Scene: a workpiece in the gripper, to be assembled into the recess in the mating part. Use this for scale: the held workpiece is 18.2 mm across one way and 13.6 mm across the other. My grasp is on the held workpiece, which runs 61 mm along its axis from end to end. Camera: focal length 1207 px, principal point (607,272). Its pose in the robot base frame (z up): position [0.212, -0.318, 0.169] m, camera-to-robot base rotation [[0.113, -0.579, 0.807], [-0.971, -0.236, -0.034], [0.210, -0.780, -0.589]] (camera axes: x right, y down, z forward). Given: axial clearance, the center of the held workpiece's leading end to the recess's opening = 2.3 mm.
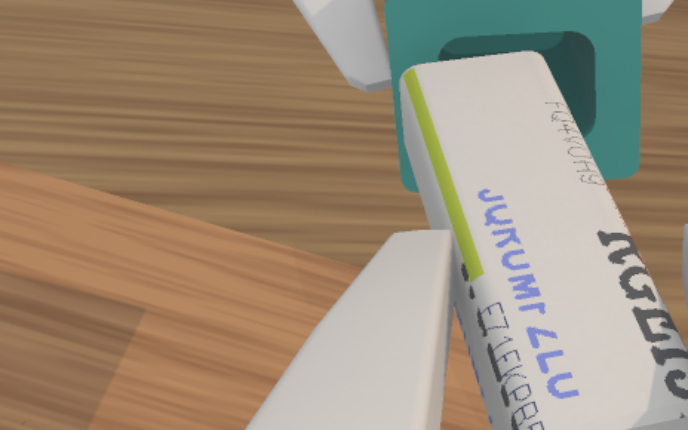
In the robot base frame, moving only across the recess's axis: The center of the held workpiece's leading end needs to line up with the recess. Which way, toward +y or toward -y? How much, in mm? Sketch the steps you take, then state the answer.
Move to the right ≈ 5.8 mm, along [0.27, -0.91, 0.31]
Move away from the viewer ≈ 0.7 mm, along [-0.05, -0.33, -0.94]
y: 5.8 × -0.91 + 0.7 × -0.33 = -5.5 mm
So: -y, 5.5 mm
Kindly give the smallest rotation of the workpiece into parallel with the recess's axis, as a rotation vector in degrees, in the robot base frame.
[-4, 8, -11]
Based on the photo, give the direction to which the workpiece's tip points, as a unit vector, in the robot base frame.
[0.91, 0.41, 0.03]
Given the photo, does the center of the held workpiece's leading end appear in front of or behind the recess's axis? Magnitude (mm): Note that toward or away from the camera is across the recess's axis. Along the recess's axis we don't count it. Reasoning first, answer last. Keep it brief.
Tip at (473,100), recess at (518,91)
Gap along the axis ≈ 2.3 mm
Pushed straight in, it lands at (472,93)
Its miss has a component of 5.3 px toward the viewer
Scale that way ≈ 7.37 px/mm
Offset = 5.3 / 7.37 = 0.7 mm
So: In front, 0.7 mm
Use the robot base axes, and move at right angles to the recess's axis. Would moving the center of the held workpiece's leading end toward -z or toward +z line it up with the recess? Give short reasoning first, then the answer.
Move to the right ≈ 5.8 mm, along [0.27, -0.91, 0.31]
Move away from the viewer ≈ 0.7 mm, along [-0.05, -0.33, -0.94]
z: 5.8 × 0.31 + 0.7 × -0.94 = 1.1 mm
So: +z
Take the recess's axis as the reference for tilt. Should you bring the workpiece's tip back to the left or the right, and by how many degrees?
The right, 7°
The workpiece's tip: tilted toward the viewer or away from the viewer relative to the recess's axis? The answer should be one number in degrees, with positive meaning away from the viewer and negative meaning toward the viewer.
-12
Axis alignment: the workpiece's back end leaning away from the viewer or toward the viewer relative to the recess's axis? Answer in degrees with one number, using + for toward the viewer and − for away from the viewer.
-12
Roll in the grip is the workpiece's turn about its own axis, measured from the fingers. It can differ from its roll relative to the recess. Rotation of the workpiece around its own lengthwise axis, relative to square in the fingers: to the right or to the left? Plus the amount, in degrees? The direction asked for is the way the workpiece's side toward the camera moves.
Right, 3°
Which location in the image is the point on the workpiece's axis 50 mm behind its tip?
(585,386)
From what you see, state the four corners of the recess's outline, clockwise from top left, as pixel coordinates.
(435,38), (595,29), (596,140), (444,150)
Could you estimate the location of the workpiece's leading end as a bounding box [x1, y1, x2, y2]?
[404, 51, 537, 148]
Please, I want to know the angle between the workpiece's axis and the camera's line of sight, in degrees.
35°
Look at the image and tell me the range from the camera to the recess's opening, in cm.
15.6 cm
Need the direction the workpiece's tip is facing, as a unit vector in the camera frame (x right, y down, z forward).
[-0.29, -0.65, 0.70]
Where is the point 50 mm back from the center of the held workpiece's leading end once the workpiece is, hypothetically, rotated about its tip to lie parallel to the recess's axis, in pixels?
(503,318)
